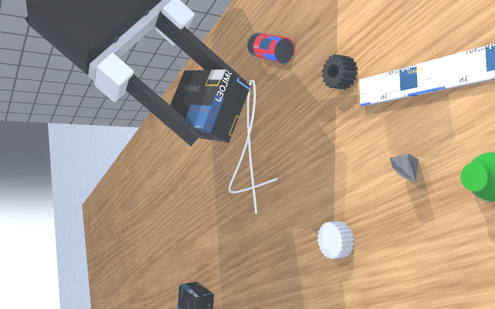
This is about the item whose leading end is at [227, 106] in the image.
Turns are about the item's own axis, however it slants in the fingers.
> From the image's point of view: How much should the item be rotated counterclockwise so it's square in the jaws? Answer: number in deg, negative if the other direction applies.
-24
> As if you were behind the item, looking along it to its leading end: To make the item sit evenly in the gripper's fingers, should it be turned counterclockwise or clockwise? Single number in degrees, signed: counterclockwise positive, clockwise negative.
24
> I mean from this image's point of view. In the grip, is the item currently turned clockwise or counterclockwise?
counterclockwise
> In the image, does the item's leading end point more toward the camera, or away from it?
toward
